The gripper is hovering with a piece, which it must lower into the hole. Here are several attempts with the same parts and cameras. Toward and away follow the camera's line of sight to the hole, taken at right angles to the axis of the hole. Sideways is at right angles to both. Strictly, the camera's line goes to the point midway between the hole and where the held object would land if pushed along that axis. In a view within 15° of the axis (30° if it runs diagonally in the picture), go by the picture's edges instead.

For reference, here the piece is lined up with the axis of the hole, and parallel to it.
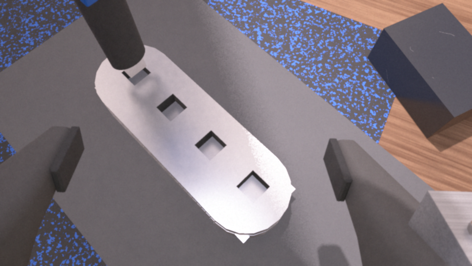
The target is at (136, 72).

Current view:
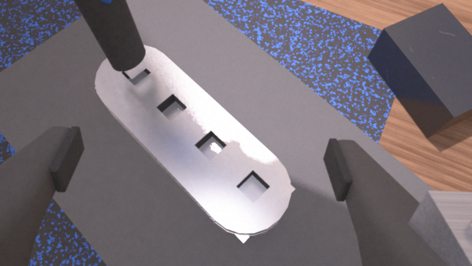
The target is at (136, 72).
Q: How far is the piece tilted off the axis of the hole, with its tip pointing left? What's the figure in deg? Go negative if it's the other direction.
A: 0

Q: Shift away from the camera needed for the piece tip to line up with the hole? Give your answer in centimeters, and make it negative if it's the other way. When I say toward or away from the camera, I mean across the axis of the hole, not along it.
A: -0.03
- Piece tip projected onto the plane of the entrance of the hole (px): (135, 72)

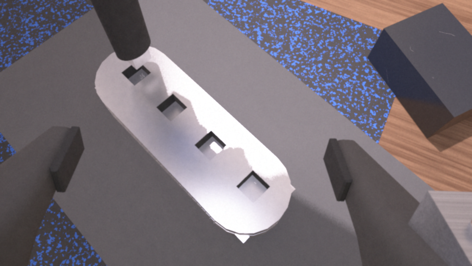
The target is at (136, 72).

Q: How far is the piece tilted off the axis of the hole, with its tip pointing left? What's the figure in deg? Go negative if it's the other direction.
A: 2

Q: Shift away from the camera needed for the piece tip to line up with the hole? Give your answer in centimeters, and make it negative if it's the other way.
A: -0.10
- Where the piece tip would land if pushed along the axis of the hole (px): (142, 67)

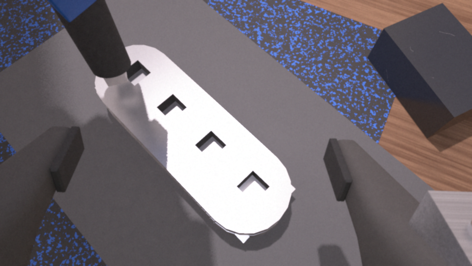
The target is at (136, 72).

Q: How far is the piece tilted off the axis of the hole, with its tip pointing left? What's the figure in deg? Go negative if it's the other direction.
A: 2

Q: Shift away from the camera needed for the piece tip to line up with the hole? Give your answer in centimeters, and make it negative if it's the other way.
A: 0.19
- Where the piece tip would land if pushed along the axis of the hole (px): (121, 84)

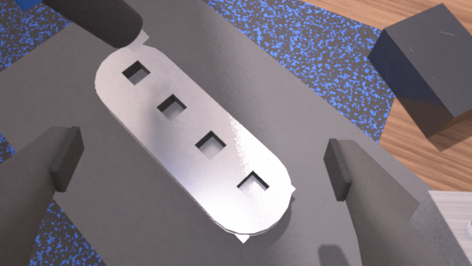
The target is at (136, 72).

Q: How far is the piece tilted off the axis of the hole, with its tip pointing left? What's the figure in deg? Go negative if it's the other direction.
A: -18
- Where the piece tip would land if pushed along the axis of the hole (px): (148, 68)

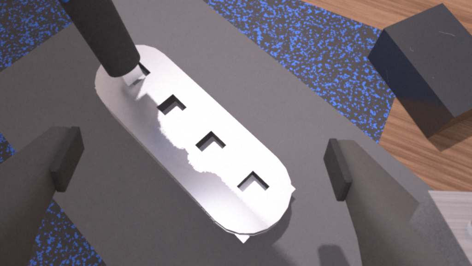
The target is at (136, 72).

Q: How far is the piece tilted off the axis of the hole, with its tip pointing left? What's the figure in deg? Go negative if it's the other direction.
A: -3

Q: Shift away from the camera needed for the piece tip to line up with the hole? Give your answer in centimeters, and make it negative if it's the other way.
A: 0.07
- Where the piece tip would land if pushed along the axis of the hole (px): (131, 76)

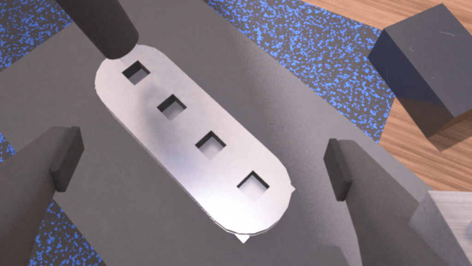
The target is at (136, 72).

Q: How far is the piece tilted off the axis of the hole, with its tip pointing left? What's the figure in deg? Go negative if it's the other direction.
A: -7

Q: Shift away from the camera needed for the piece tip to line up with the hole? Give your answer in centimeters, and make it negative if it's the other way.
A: 0.22
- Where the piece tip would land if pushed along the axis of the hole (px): (139, 76)

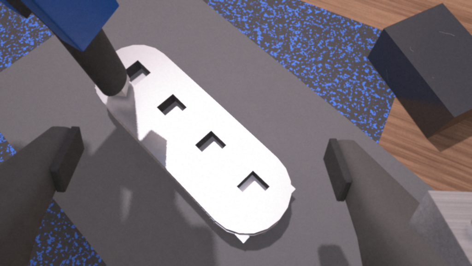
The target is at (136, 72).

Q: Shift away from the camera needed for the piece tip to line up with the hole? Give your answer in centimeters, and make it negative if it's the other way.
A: 0.39
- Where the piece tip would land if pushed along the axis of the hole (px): (120, 89)
